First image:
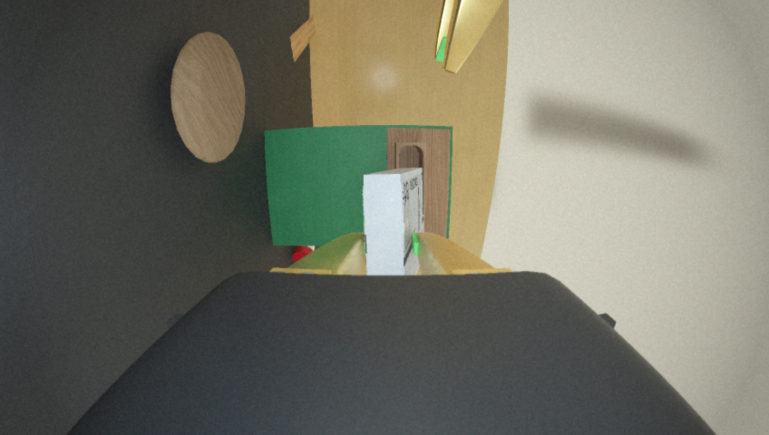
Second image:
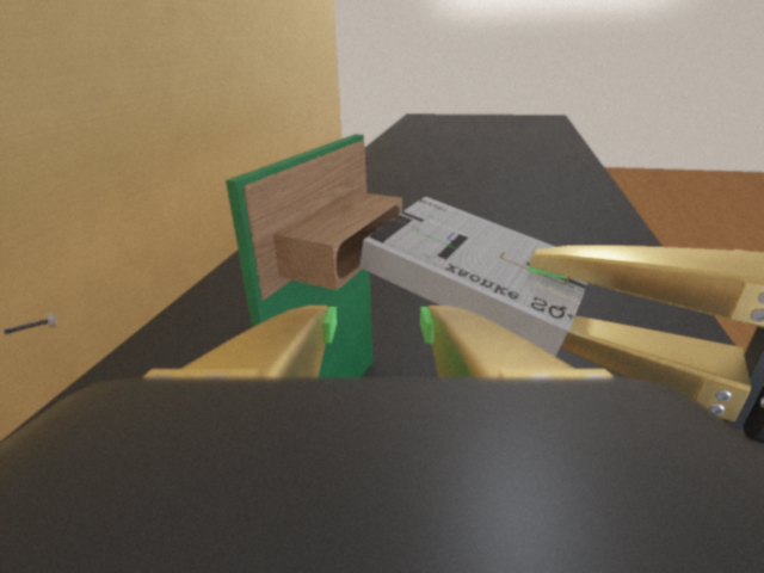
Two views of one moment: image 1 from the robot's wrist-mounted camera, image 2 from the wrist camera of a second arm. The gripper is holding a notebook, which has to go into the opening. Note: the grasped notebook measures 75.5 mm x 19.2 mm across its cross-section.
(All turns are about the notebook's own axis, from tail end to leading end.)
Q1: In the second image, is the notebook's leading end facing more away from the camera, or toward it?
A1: away
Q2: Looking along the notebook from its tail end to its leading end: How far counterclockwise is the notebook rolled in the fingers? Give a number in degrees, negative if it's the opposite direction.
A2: +1.6
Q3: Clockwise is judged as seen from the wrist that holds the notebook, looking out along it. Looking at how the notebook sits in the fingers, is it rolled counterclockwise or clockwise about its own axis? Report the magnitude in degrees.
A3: counterclockwise, 1.6°
